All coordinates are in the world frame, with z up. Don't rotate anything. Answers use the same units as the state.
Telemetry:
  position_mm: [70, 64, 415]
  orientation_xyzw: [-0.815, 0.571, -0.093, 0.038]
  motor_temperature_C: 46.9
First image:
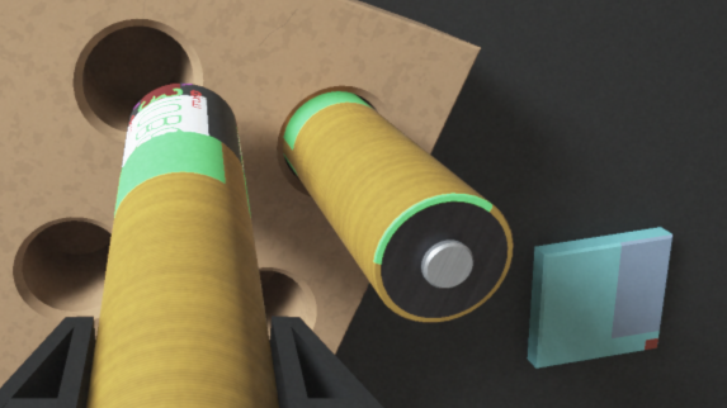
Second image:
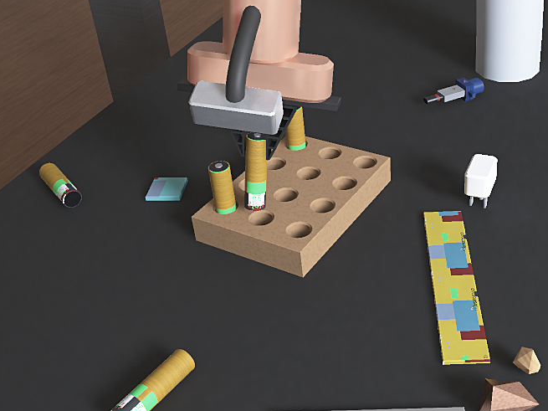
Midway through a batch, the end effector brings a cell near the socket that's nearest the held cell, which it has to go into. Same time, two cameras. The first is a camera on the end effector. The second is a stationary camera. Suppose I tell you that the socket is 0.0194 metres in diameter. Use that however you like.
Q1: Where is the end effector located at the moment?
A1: [70, 64, 415]

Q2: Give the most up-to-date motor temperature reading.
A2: 46.9 C

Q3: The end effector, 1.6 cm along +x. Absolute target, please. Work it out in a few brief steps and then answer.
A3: Now at [70, 64, 415]
Move by [16, 0, 0]
x: 70 + 16 = 86
y: 64 + 0 = 64
z: 415 + 0 = 415
Answer: [86, 64, 415]
